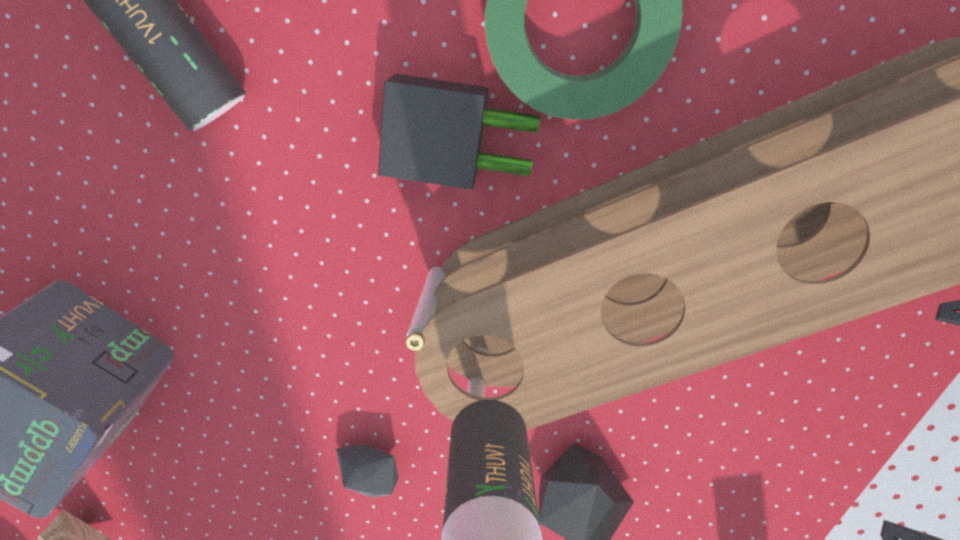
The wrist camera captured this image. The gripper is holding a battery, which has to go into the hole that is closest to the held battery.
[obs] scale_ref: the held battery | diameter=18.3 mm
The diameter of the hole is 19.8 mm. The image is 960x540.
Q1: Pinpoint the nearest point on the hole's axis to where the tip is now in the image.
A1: [480, 403]
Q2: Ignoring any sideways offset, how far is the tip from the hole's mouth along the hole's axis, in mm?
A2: 14.5 mm
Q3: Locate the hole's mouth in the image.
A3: [485, 369]
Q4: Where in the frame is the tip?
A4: [488, 433]
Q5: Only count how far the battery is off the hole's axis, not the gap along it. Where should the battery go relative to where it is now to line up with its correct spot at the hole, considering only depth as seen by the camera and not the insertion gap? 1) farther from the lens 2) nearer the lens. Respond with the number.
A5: 2
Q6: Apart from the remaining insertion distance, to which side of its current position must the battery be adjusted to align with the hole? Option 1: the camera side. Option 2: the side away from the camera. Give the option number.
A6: 1
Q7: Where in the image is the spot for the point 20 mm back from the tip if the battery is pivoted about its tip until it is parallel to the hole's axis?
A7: [482, 494]
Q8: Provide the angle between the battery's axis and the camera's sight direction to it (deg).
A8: 29
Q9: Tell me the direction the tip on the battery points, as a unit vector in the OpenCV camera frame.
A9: [0.00, -0.26, 0.97]
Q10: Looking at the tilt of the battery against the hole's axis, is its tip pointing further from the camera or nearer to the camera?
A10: Further
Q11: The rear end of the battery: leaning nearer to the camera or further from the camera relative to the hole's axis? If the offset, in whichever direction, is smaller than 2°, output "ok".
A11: Nearer
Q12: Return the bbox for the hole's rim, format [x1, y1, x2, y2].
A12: [446, 335, 524, 401]
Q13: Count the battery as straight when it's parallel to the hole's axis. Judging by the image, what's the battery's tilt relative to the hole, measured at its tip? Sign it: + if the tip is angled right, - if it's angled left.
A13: -4°
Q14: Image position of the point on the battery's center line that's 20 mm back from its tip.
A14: [490, 481]
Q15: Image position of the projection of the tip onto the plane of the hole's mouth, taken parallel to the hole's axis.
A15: [492, 397]
